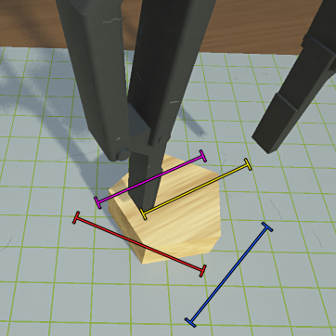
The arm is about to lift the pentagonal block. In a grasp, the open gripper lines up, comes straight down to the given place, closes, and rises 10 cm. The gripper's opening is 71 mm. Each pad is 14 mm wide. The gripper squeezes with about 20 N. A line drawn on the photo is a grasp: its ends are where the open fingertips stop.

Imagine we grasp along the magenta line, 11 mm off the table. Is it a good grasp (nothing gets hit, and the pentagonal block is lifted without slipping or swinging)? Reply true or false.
true
